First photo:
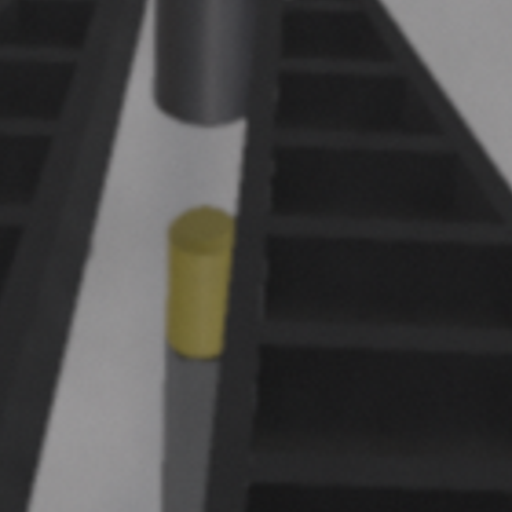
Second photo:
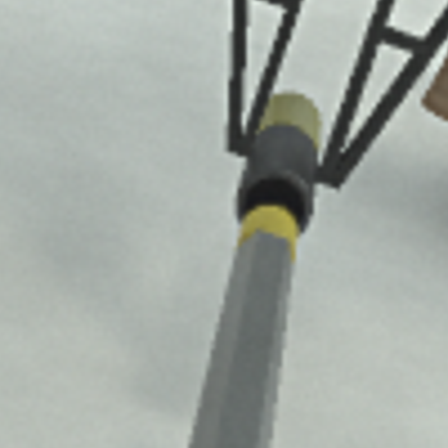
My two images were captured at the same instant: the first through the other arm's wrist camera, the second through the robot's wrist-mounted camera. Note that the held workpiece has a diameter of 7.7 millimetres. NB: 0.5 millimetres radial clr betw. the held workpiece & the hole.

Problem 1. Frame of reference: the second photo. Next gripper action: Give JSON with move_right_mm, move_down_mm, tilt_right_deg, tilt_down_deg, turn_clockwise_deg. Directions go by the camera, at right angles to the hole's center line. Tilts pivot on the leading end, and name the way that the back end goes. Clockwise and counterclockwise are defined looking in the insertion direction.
{"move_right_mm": 0.0, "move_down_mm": 0.0, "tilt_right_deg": 0, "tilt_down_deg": 0, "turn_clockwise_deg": 0}
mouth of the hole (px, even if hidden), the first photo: x=208, y=97
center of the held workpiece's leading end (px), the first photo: x=204, y=222
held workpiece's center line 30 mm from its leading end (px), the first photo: x=197, y=462
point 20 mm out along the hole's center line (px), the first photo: x=203, y=267
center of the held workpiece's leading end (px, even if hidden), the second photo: x=269, y=231
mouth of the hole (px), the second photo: x=273, y=207
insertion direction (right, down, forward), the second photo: [-0.04, -0.24, 0.97]
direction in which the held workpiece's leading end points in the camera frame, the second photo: [-0.04, -0.24, 0.97]
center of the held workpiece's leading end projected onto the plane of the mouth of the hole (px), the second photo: x=273, y=207
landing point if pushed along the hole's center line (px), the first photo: x=208, y=97
